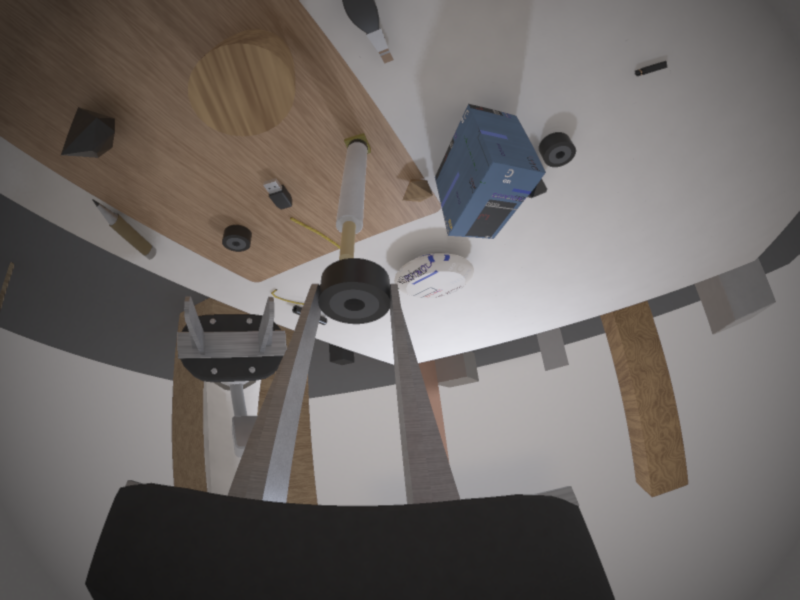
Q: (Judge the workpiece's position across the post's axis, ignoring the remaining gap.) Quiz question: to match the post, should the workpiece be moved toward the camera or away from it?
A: Away from it

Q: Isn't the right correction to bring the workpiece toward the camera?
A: No

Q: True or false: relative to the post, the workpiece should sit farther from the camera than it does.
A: True

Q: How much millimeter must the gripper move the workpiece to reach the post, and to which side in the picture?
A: 4.9 mm to the left
